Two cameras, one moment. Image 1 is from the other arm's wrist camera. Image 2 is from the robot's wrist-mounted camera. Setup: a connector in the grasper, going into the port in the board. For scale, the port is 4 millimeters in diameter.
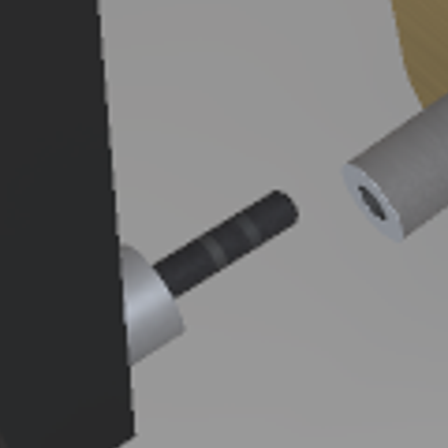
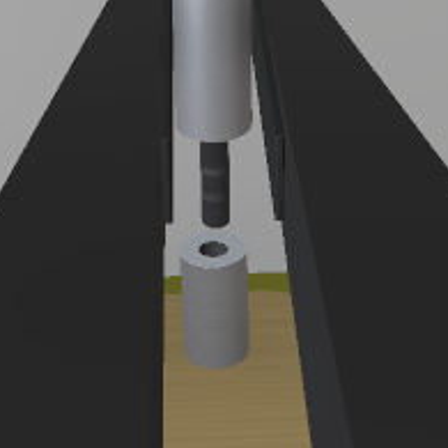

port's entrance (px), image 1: (372, 202)
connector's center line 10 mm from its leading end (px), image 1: (192, 264)
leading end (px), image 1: (289, 204)
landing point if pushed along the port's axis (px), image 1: (359, 155)
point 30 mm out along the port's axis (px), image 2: (205, 33)
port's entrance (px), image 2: (213, 249)
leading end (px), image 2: (215, 223)
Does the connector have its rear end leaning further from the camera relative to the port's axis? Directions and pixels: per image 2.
no
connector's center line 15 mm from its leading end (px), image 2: (213, 115)
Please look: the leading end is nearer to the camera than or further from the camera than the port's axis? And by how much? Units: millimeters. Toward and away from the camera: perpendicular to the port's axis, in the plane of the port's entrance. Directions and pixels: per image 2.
6.9 mm nearer
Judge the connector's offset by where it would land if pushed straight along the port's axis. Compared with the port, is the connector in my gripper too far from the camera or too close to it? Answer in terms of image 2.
It's too close to the camera.
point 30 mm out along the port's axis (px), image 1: (94, 401)
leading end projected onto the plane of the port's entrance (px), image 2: (217, 278)
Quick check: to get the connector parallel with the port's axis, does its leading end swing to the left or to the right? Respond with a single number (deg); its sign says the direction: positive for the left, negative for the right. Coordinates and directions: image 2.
-0.7
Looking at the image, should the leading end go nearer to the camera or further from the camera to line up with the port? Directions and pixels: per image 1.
further
